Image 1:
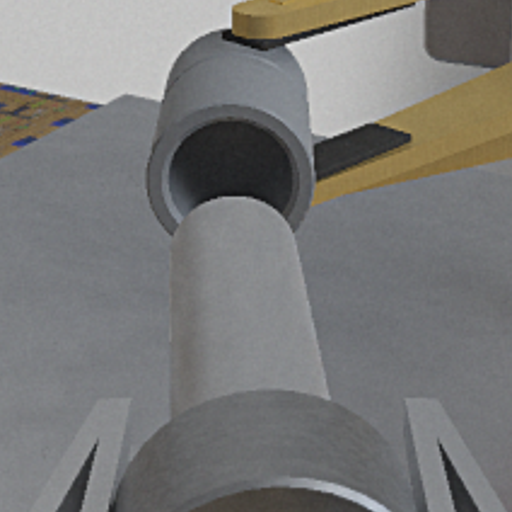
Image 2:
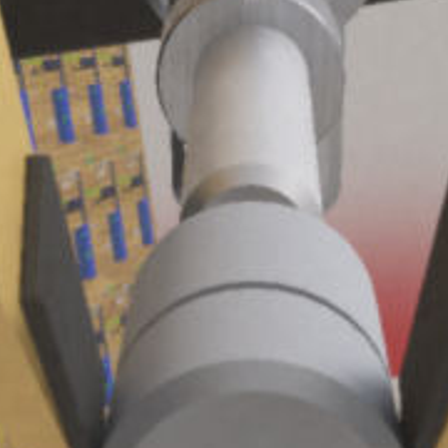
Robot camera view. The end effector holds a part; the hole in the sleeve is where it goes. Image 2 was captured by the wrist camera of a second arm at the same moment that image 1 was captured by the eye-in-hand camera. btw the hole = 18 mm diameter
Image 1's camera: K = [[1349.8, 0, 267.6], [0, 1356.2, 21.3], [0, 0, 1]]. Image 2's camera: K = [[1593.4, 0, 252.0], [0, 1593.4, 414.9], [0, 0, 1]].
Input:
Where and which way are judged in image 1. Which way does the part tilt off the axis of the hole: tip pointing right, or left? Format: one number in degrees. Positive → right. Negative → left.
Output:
-4.2
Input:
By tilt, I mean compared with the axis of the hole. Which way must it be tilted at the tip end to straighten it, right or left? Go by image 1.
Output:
right
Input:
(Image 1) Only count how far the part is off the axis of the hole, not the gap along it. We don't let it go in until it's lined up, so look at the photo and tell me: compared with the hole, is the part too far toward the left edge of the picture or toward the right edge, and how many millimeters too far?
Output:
Toward the right edge, 1 mm
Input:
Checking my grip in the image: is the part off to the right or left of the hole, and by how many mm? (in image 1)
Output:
Right, 1 mm
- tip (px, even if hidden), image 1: (232, 249)
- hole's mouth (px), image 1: (230, 182)
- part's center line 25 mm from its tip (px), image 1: (243, 348)
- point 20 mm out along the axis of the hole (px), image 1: (226, 242)
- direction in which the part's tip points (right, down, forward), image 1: [-0.07, -0.27, 0.96]
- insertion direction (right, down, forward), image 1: [0.00, -0.27, 0.96]
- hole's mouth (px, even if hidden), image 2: (252, 319)
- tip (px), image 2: (251, 238)
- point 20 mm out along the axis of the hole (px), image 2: (252, 250)
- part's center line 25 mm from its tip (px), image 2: (250, 157)
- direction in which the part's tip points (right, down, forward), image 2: [0.00, 0.49, -0.87]
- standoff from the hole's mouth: 22 mm
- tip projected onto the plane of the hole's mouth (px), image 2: (250, 311)
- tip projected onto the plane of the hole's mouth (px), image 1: (236, 183)
